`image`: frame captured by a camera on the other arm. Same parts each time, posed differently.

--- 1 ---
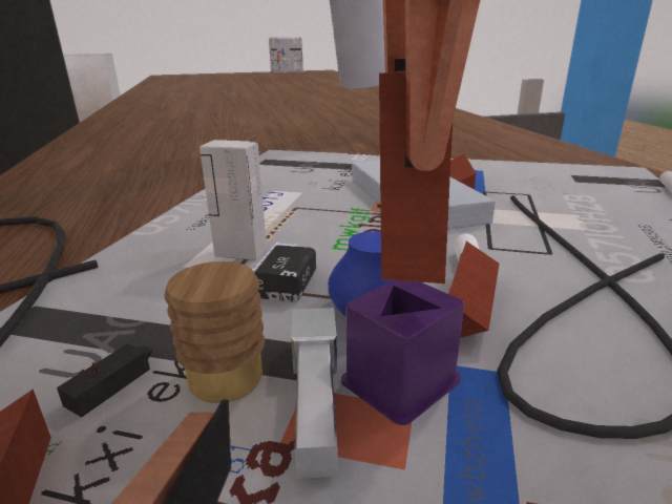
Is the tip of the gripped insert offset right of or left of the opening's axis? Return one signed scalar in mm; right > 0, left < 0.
2.6
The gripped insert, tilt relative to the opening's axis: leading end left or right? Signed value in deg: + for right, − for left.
2.2
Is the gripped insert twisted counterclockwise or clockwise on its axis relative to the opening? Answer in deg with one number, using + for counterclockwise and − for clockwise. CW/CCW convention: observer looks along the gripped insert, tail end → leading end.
-26.8
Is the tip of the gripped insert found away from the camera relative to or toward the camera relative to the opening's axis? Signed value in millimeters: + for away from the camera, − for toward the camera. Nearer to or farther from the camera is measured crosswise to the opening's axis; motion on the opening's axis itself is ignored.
-0.1
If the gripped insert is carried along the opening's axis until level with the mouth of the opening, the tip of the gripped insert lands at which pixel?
(412,303)

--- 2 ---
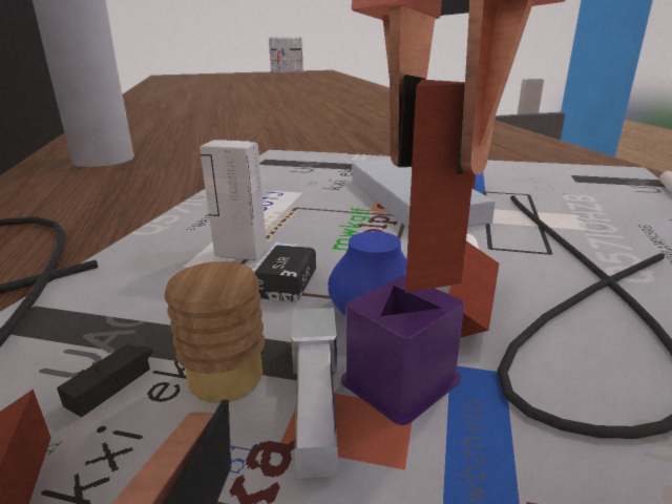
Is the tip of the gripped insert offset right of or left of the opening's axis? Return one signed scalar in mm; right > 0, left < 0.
6.4
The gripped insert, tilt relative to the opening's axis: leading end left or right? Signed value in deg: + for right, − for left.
0.0
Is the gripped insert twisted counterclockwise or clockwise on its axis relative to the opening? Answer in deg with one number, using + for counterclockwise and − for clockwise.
4.1
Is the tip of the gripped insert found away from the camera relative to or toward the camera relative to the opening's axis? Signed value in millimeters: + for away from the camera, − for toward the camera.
2.1
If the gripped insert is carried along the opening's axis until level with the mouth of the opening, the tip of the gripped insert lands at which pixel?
(424,301)
